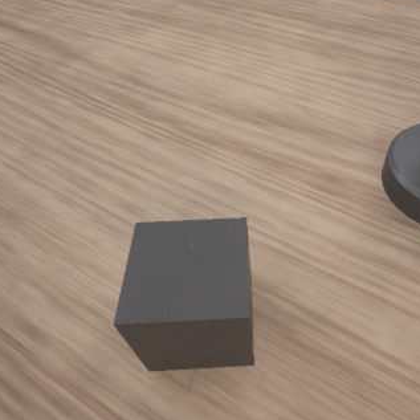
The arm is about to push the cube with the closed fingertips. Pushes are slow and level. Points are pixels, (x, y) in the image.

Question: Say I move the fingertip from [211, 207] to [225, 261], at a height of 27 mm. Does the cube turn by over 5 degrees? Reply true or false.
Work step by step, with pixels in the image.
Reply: In the image, it goes mostly down.
The center of mass is at [196, 296]. Projected to the push's height, it's at [195, 292].
The push's line passes right of the center of mass.
Pushing down, right of the center of mass, turns it clockwise.
Answer: true
